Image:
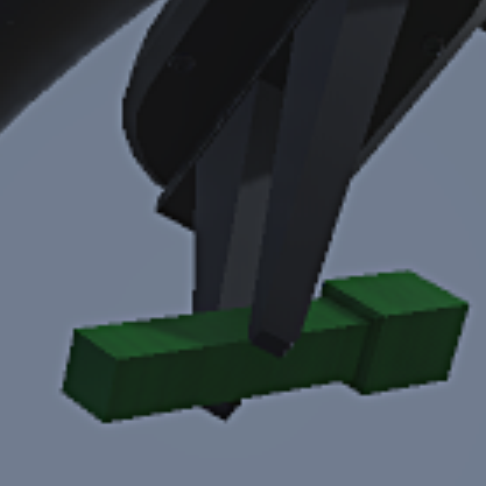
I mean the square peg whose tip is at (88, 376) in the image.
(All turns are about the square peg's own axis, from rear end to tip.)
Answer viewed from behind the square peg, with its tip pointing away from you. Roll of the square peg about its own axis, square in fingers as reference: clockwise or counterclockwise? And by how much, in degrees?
28° clockwise
